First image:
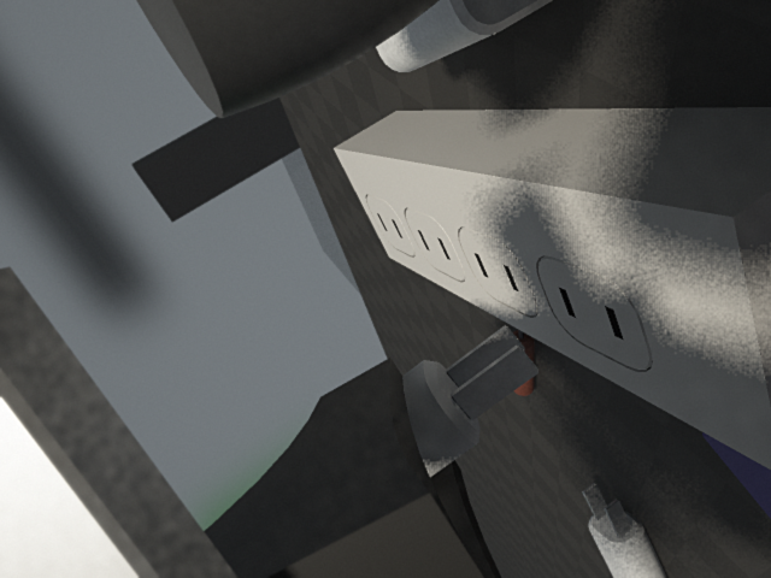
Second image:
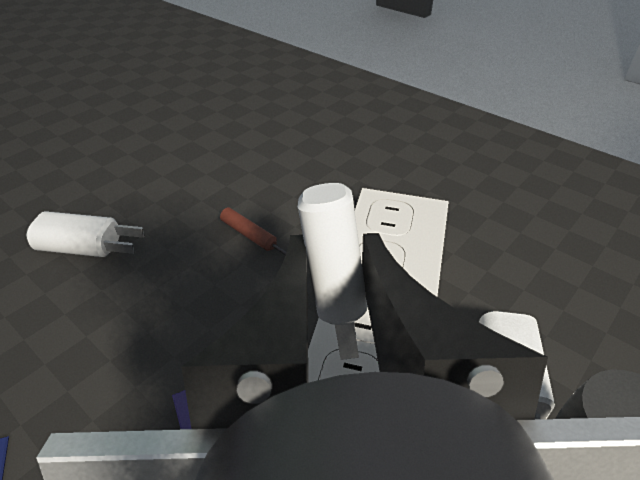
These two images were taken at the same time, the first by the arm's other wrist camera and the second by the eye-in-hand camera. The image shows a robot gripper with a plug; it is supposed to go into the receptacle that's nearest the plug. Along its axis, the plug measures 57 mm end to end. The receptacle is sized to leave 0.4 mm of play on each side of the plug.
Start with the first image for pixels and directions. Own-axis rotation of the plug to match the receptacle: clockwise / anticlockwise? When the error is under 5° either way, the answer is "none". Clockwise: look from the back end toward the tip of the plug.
clockwise

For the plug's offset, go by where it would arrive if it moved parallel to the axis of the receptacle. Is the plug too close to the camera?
No.

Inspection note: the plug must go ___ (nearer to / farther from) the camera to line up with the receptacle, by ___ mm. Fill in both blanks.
Nearer to, 5.7 mm

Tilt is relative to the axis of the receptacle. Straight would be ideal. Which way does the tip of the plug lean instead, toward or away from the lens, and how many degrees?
Toward the lens, 21°

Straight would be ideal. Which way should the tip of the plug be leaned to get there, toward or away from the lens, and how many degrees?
Away from the lens, 21°
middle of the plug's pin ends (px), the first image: (522,346)
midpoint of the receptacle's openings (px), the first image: (589,312)
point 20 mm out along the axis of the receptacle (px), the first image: (505,372)
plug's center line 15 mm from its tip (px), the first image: (460,392)
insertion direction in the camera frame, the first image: [0.82, -0.54, 0.18]
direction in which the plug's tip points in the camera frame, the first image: [0.77, -0.61, -0.18]
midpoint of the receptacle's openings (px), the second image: (349,381)
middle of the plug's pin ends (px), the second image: (348,347)
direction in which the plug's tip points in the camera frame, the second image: [0.16, 0.90, 0.41]
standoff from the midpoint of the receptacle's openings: 12.7 mm
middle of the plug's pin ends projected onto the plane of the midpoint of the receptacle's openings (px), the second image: (347,367)
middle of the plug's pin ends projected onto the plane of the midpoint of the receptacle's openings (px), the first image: (572,311)
